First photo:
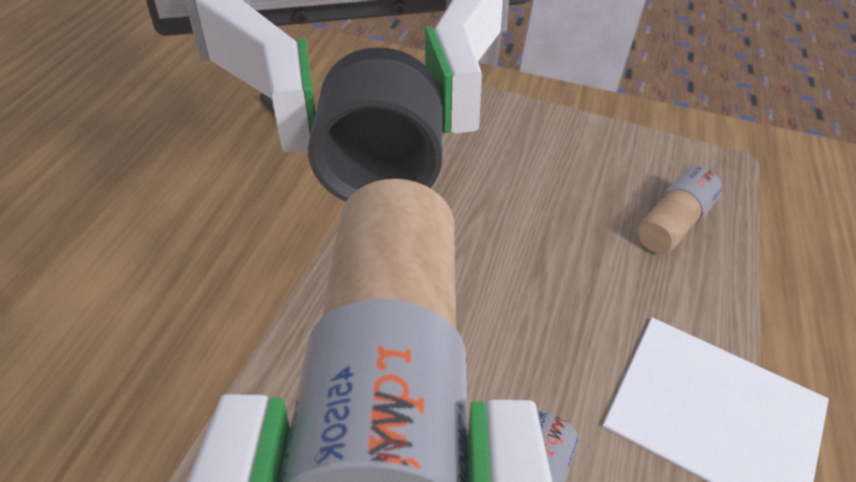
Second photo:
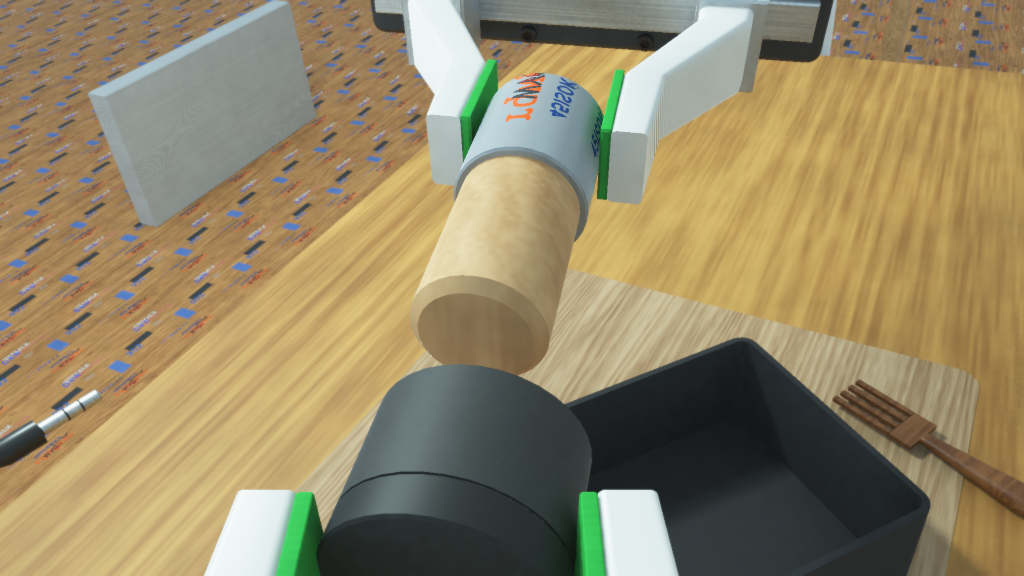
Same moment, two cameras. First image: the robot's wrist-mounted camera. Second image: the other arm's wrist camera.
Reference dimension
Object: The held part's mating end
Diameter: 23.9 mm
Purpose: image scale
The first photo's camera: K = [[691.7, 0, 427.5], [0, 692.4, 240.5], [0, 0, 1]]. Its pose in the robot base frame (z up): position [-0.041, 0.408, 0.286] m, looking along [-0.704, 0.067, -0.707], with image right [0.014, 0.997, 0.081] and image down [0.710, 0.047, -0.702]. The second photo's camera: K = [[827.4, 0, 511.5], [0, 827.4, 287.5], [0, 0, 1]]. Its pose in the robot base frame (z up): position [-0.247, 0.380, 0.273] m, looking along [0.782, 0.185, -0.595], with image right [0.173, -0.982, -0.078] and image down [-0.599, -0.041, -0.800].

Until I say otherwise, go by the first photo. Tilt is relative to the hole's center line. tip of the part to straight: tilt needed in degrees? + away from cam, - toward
-3°
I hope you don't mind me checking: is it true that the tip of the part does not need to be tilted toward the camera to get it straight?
No
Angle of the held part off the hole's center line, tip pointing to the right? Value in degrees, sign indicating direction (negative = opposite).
1
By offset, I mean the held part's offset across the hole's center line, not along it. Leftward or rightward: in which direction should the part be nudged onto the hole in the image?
Leftward
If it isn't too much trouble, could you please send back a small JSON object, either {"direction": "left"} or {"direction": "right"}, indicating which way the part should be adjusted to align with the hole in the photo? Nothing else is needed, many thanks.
{"direction": "left"}
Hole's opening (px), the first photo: [375, 158]
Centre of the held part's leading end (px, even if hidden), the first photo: [397, 220]
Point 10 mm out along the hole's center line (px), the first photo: [372, 185]
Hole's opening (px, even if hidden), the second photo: [482, 443]
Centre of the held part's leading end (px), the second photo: [475, 338]
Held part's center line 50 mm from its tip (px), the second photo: [532, 168]
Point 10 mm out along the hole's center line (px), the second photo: [497, 393]
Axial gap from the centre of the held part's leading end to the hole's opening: 21.5 mm
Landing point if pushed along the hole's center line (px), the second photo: [441, 437]
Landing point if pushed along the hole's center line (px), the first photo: [401, 158]
